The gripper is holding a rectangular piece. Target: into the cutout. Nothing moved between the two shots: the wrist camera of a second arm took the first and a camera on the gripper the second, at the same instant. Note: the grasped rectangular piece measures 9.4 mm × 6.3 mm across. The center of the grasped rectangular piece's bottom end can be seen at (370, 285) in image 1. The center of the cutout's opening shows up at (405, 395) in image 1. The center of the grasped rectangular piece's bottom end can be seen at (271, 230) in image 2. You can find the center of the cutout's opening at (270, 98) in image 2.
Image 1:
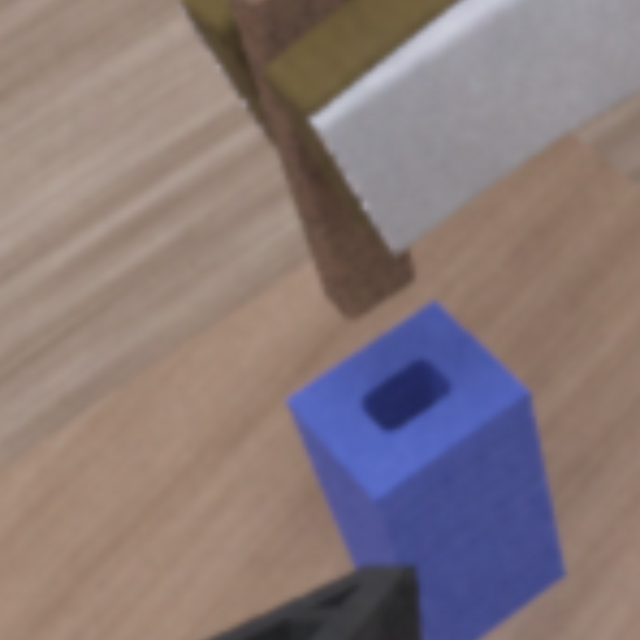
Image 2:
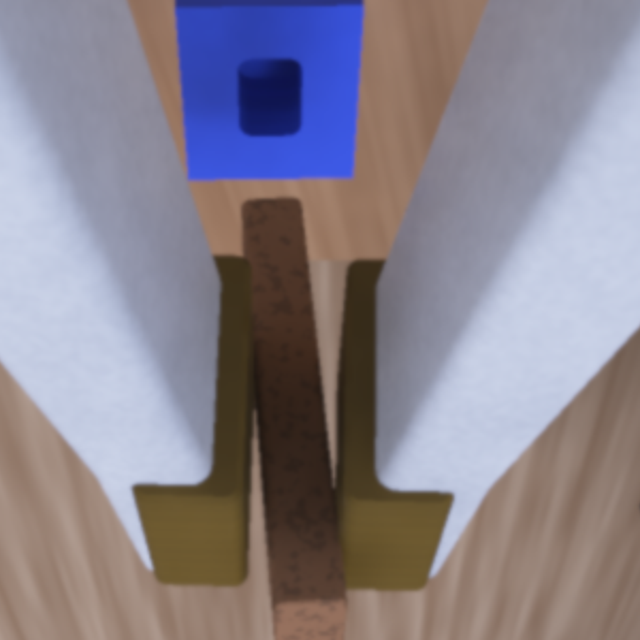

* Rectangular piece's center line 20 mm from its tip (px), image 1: (335, 166)
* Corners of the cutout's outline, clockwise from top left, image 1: (354, 401), (423, 355), (457, 389), (388, 436)
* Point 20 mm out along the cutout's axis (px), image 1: (374, 289)
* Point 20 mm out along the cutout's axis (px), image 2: (274, 224)
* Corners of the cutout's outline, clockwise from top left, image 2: (236, 59), (302, 58), (301, 135), (239, 136)
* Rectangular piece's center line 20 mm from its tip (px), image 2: (286, 379)
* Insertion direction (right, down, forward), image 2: [-0.03, -0.86, 0.50]
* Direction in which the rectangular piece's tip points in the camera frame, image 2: [-0.08, -0.87, 0.48]
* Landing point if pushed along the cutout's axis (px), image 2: (267, 100)
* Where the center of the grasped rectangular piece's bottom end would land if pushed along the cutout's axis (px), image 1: (402, 395)

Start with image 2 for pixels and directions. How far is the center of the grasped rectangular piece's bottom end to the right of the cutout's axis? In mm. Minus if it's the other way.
-0.3

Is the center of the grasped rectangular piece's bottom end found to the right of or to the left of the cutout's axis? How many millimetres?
0.3 mm left

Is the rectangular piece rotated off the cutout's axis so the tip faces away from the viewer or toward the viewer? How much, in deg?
1° toward

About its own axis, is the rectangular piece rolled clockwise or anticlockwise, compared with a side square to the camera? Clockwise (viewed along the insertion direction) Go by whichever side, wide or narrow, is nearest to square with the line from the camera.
Clockwise

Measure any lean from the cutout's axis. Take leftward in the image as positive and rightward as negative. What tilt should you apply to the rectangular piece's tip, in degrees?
-3°

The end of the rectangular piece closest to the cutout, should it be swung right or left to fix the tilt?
It should be swung right.
